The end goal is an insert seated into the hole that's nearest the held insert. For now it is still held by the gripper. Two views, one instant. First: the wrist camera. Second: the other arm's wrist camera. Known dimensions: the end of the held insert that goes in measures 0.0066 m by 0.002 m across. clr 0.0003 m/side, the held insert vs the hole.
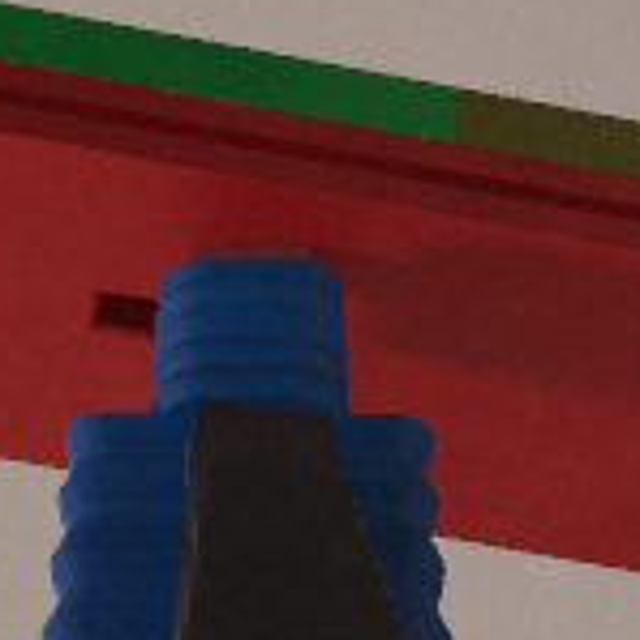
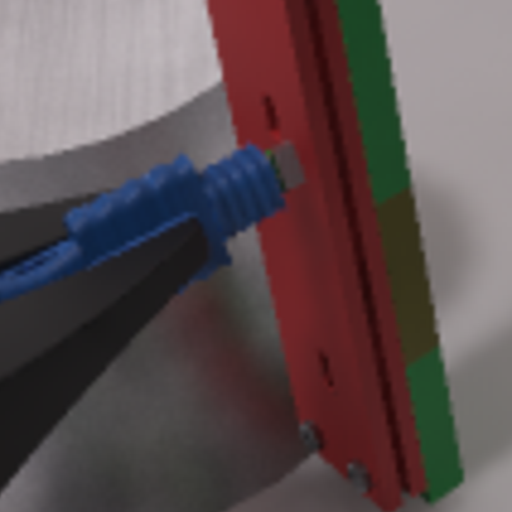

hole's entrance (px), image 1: [155, 321]
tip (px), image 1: [251, 258]
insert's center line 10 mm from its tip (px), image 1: [249, 383]
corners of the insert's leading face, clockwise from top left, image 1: [194, 245], [309, 245], [308, 270], [195, 269]
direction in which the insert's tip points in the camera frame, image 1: [0.03, -0.72, 0.70]
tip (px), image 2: [297, 160]
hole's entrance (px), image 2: [271, 116]
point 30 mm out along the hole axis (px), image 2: [89, 211]
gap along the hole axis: 0 mm
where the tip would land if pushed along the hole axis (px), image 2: [299, 158]
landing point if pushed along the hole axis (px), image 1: [252, 253]
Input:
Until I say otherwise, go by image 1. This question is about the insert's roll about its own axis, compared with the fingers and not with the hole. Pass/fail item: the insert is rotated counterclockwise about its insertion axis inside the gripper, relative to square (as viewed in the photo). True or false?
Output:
True
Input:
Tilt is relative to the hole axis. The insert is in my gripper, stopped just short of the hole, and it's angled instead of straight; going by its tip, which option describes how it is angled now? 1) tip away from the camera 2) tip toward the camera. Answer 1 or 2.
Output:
2
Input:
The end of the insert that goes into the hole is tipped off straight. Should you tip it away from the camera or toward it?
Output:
away
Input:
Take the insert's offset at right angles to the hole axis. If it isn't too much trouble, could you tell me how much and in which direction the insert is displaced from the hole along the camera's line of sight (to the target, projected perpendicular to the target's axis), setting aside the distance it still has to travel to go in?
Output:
6 mm toward the camera
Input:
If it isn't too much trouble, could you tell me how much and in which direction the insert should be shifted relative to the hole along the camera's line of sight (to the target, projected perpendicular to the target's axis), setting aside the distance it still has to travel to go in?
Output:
6 mm away from the camera
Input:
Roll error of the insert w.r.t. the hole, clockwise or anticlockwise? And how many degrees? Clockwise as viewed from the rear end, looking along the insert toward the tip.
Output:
9 degrees anticlockwise
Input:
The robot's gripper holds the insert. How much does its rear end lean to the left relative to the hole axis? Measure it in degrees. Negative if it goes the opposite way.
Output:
-5
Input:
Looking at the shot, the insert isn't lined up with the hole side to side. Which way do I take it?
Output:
Left
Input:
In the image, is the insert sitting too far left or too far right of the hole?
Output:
Right
